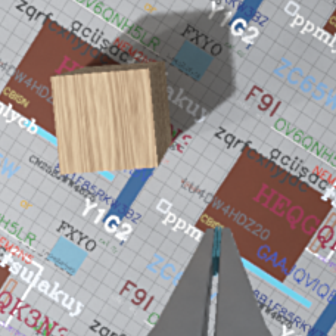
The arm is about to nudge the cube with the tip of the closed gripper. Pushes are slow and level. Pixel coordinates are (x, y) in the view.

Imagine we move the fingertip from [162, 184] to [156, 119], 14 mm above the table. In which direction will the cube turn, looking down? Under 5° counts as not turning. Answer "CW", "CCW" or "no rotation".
CCW
